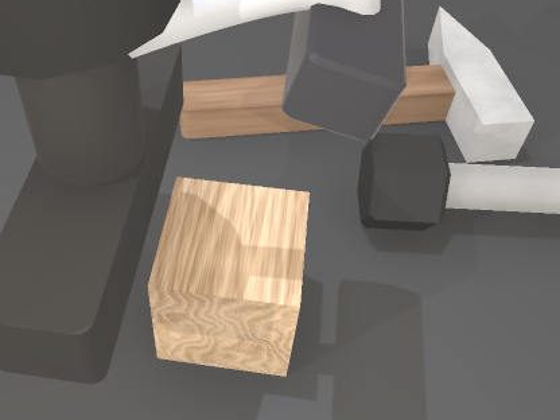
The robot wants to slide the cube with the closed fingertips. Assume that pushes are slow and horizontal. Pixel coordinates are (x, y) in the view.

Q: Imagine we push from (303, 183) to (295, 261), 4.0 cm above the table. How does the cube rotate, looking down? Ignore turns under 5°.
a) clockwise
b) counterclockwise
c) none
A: a
